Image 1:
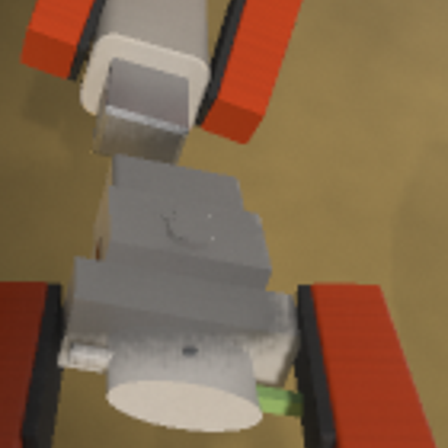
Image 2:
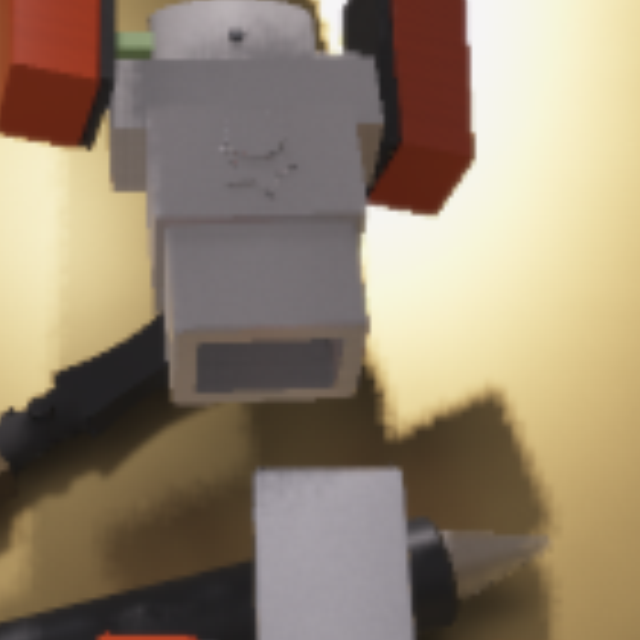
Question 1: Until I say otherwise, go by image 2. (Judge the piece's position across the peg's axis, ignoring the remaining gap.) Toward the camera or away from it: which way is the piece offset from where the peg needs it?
Away
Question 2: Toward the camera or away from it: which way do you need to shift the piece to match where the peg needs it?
Toward
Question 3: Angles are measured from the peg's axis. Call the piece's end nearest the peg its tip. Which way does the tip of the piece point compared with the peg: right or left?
Right
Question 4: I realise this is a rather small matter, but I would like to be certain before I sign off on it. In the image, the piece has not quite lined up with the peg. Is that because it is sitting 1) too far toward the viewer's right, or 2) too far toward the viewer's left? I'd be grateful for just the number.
2
